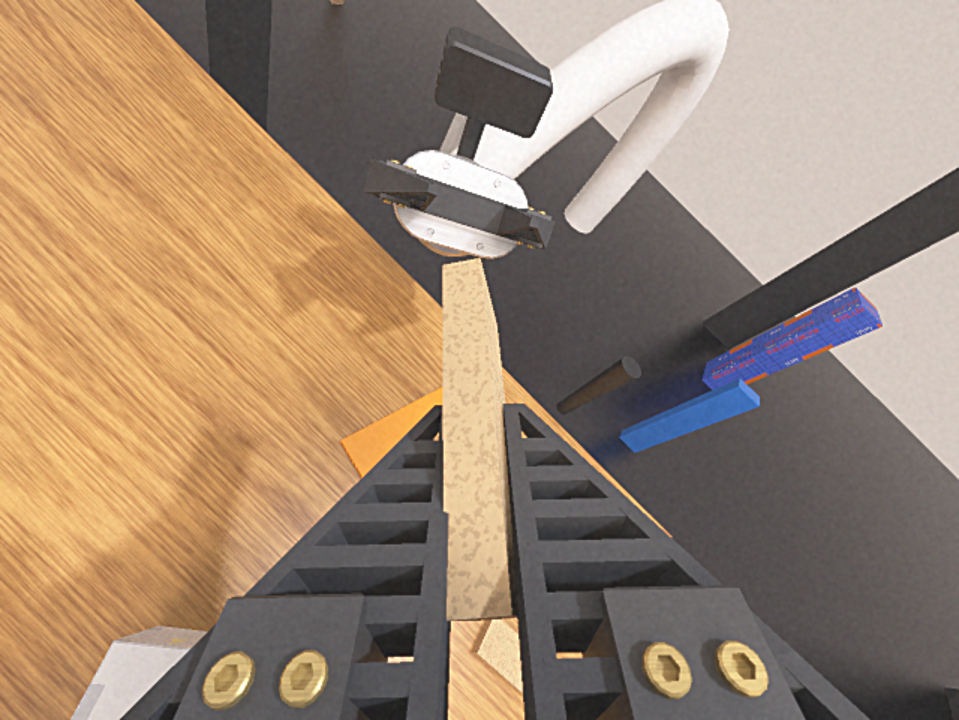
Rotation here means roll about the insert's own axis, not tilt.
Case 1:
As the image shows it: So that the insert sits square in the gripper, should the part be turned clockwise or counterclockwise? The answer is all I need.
Clockwise

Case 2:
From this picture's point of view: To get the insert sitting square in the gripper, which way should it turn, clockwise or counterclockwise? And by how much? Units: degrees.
Clockwise, 11 deg
